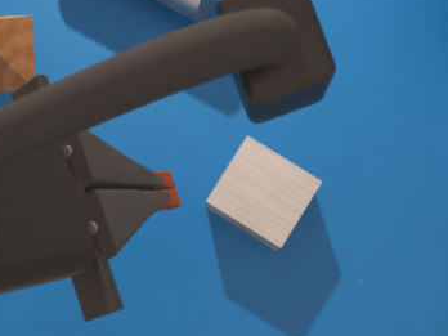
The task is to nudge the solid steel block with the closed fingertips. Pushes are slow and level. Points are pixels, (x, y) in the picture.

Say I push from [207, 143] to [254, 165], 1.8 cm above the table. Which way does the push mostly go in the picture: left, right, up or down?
right

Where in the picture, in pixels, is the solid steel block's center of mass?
[261, 194]

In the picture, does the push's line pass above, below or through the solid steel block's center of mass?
Above it

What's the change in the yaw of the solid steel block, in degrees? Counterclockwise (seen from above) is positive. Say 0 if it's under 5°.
-16
